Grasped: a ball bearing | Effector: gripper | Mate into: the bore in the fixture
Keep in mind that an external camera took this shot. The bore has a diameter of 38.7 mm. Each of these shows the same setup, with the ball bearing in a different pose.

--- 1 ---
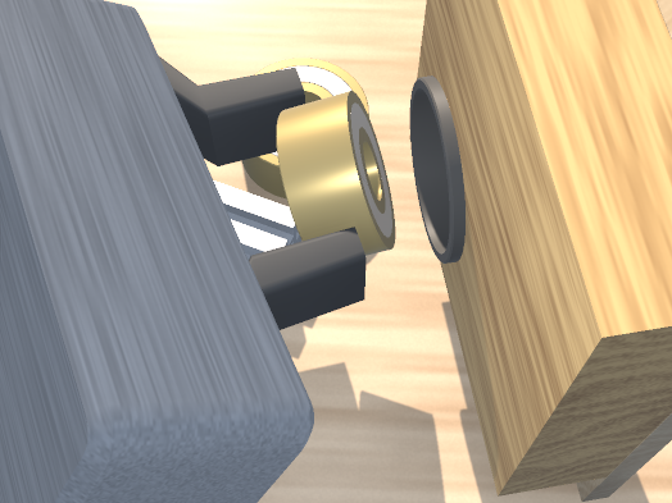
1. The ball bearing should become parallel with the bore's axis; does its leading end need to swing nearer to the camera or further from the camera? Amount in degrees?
17 degrees further
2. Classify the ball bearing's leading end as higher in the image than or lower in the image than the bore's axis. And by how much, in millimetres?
2 mm higher
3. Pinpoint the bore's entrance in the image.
x=429, y=172
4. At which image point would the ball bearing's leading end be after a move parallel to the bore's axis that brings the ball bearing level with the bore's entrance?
x=425, y=162
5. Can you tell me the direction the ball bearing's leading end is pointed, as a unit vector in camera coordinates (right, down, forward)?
[0.94, -0.22, -0.25]

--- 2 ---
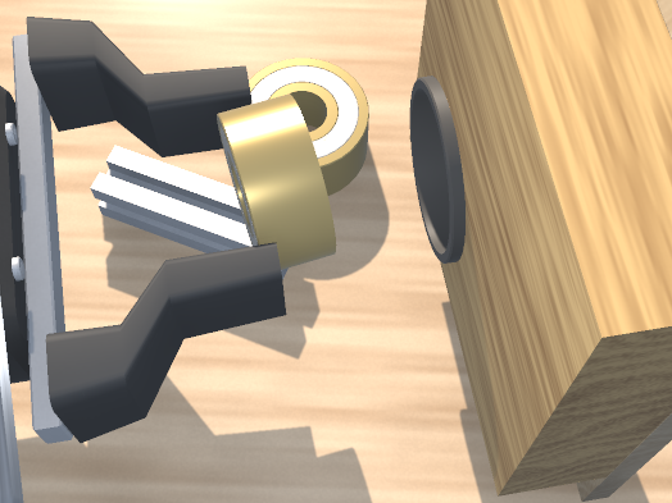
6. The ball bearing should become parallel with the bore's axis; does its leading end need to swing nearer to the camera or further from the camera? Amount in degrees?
3 degrees nearer
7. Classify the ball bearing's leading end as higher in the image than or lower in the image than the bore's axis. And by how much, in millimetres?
3 mm higher
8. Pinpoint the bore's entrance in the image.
x=429, y=172
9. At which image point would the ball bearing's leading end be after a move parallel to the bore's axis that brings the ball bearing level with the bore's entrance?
x=427, y=157
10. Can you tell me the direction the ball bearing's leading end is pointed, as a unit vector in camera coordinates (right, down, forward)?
[0.95, -0.29, 0.10]

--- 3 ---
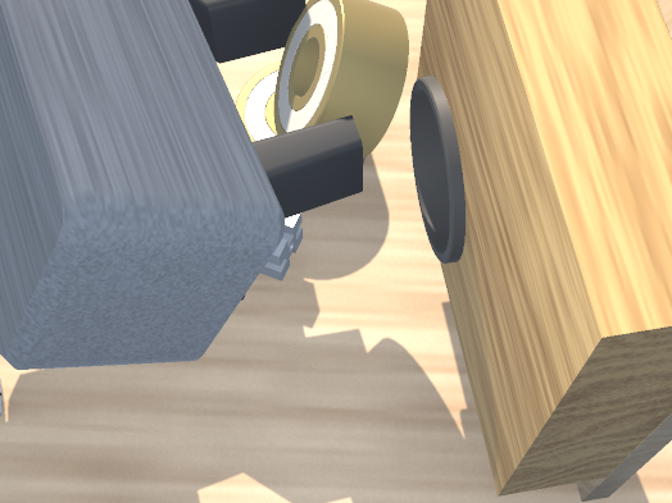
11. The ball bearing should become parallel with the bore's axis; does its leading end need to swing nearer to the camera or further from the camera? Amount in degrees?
19 degrees nearer
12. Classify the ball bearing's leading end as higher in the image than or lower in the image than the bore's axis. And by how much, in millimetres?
22 mm higher
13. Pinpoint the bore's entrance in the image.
x=429, y=172
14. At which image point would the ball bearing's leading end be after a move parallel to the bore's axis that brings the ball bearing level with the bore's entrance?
x=405, y=80
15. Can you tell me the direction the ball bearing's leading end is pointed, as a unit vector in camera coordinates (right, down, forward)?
[0.89, 0.16, 0.42]

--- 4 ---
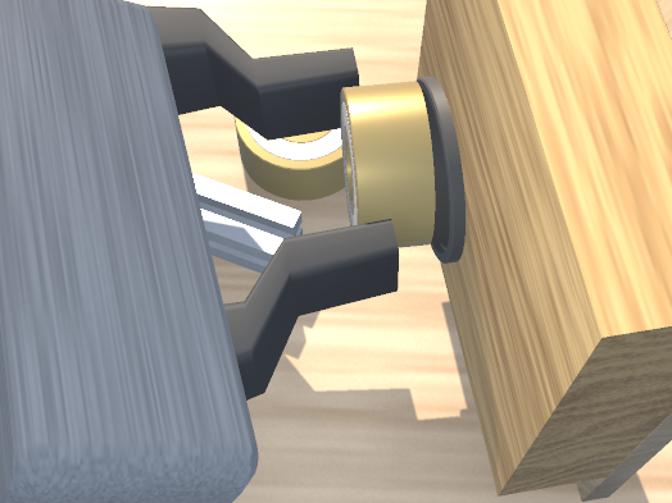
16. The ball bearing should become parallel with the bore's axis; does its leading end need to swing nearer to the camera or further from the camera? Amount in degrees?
2 degrees further
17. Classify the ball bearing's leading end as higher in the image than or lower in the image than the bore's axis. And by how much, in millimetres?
2 mm higher
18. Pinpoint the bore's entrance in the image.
x=429, y=172
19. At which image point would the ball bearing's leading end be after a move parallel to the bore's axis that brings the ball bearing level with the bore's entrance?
x=426, y=162
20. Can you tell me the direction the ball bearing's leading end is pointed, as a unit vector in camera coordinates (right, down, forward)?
[0.99, -0.10, 0.03]
